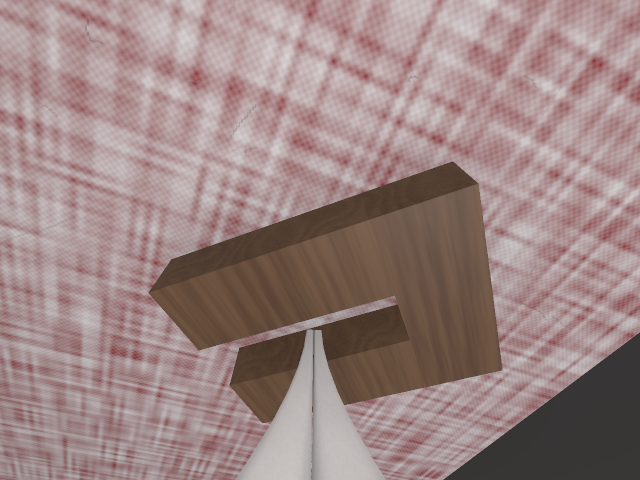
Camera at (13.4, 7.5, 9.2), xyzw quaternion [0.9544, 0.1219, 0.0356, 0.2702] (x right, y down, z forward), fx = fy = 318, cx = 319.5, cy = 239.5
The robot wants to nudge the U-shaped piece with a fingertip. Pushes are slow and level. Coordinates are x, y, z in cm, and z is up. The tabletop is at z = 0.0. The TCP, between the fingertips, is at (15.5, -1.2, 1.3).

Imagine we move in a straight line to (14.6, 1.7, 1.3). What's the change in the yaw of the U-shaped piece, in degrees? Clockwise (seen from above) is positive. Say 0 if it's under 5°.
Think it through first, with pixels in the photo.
The push goes from (313, 336) to (310, 268).
In the photo, it goes mostly up.
The center of mass is at (349, 313). Projected to the push's height, it's at (350, 322).
The push's line passes left of the center of mass.
Pushing up, left of the center of mass, turns it clockwise.
Answer: 17
